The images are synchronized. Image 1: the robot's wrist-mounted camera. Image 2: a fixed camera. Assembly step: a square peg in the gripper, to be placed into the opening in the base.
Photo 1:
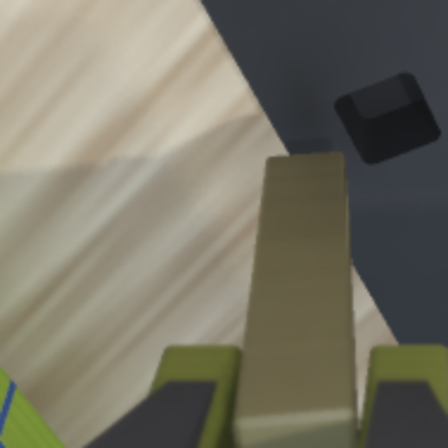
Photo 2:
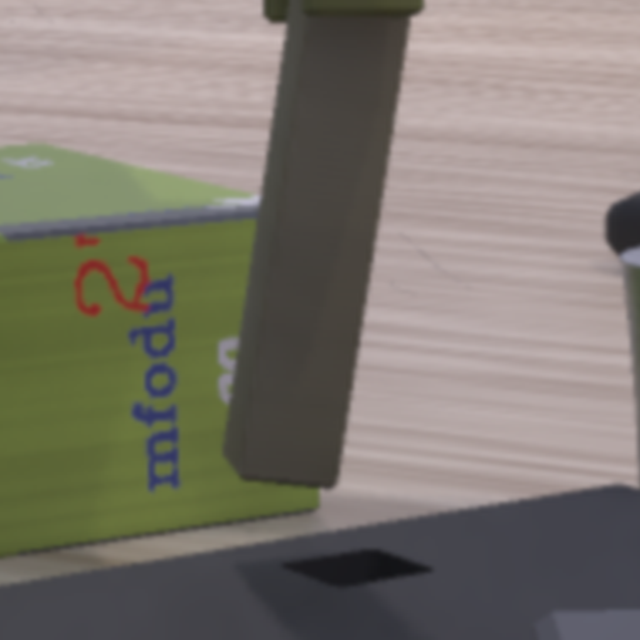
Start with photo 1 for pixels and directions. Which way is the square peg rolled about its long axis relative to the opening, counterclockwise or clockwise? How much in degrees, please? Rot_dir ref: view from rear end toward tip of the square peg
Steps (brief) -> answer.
Across its tip, its midline runs from (273, 190) to (342, 185)
Matched to the opening, that would run from (277, 201) to (339, 174)
So it's rolled about 21° clockwise
Answer: clockwise, 21°
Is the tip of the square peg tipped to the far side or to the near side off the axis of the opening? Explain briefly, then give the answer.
If it were straight, the square peg would be seen about 33° from end-on
It's seen about 24° from end-on
Its rear end leans 33 - 24 = 9° to the near side, so its tip points to the far side
Answer: far side
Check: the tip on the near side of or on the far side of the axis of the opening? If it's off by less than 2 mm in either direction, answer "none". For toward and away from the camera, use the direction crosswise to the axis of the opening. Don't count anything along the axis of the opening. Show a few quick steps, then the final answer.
Photo 1: tip at (308, 188), opening at (388, 119)
Photo 2: tip at (278, 475), opening at (357, 567)
Let g be the gap along the axis, d the offset away from photo 1's camera, and s the offset to the right in photo 1
s ≈ -8.5 mm
In photo 1 it looks 6.3 mm out along the axis: 0.5 g + 0.86 d + 0.06 s = 6.3
In photo 2 it looks 7.3 mm out along the axis: 0.97 g - 0.04 d - 0.24 s = 7.3
Solving: g = 5.6 mm, d = 4.7 mm
Answer: far side
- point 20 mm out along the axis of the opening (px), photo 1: (397, 229)
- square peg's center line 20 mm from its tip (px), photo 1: (305, 279)
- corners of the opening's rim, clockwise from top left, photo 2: (274, 564), (374, 547), (440, 570), (338, 588)
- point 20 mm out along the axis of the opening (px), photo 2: (352, 308)
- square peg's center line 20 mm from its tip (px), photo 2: (317, 222)
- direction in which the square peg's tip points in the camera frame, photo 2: [-0.17, 0.97, 0.20]
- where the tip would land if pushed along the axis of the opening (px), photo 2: (279, 544)
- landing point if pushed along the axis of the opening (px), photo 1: (308, 159)
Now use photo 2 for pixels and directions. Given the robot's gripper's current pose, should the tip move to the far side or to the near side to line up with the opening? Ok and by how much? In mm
near side, 7.7 mm
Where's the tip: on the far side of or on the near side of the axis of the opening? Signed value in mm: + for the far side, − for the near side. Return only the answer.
7.7
